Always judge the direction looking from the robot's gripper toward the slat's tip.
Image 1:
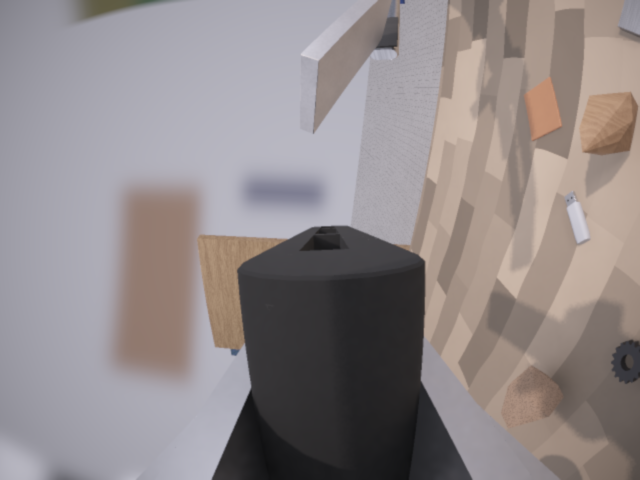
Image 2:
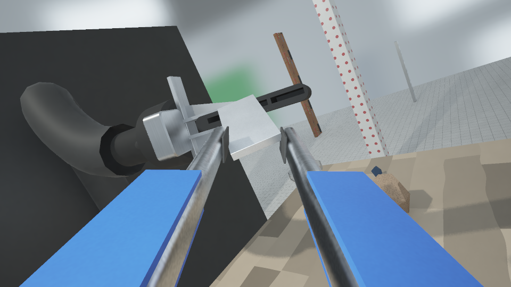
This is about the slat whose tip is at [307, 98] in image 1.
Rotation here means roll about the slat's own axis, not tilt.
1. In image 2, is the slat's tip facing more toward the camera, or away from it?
Away

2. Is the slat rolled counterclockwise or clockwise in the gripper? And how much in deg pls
Counterclockwise, 19°
